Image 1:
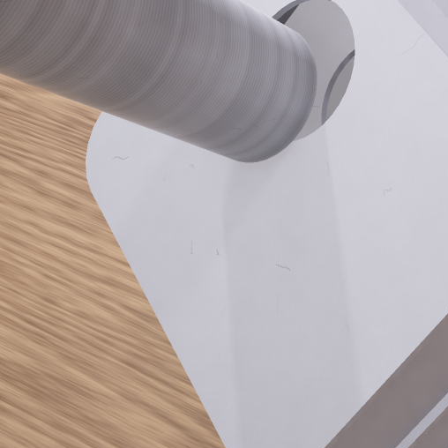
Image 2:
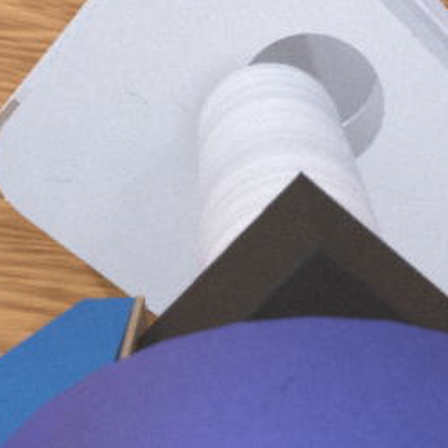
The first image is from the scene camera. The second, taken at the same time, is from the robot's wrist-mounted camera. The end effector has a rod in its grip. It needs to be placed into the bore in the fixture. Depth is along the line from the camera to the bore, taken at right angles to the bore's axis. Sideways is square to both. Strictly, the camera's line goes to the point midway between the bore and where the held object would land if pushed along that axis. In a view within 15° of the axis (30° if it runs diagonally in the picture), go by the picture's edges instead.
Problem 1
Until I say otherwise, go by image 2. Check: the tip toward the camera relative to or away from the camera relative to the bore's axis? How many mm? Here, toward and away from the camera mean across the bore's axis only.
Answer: 5 mm away
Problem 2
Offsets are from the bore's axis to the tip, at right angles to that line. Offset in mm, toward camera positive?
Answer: -5 mm
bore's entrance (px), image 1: (296, 68)
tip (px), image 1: (259, 93)
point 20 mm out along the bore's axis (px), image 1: (223, 35)
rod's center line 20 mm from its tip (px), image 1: (190, 61)
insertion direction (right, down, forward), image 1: [0.58, 0.16, 0.80]
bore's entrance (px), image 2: (310, 108)
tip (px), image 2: (269, 134)
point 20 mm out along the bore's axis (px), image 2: (310, 146)
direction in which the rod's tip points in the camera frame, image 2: [-0.11, -0.54, 0.83]
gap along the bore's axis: 2 mm
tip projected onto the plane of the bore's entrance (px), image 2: (269, 131)
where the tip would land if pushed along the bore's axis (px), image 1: (264, 95)
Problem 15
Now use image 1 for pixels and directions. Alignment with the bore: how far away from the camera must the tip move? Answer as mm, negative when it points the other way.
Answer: -6
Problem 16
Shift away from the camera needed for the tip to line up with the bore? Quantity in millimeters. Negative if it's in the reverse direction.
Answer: -6
